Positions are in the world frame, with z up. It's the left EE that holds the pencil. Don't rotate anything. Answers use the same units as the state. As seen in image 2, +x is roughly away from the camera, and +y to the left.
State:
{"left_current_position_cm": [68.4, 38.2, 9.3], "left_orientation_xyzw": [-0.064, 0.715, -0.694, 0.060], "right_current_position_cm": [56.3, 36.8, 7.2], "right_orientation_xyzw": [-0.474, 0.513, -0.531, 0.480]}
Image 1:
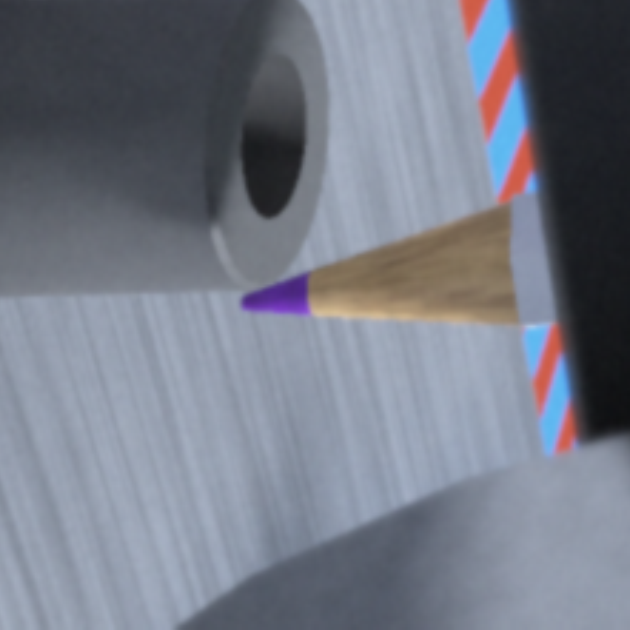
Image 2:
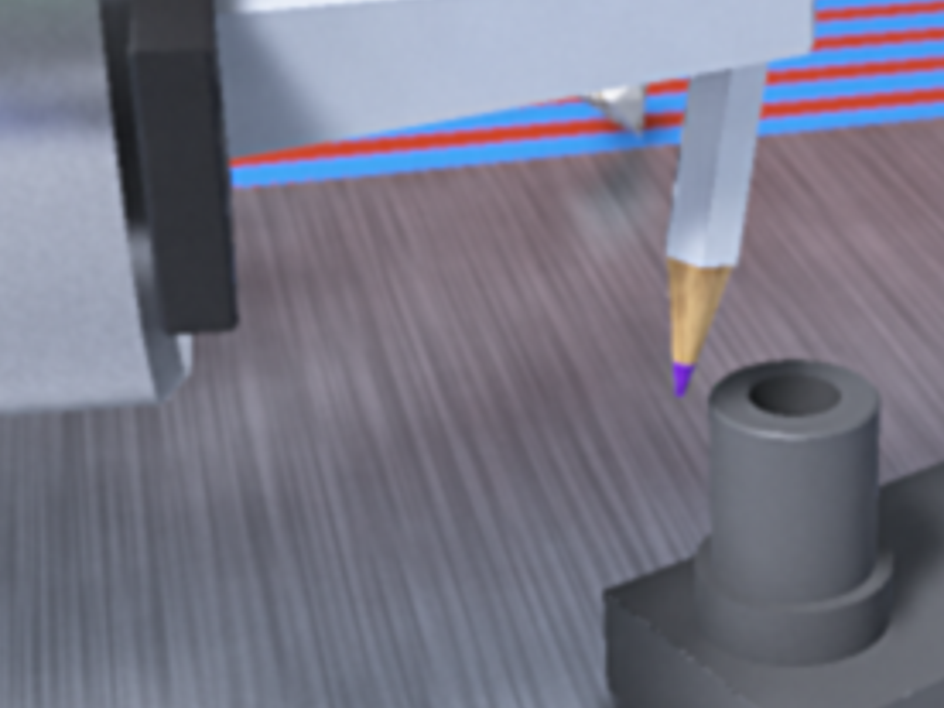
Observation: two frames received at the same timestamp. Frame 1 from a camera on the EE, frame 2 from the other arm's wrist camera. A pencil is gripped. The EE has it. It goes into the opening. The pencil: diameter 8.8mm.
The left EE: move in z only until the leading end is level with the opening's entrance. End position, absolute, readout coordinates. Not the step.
[68.4, 38.2, 9.0]
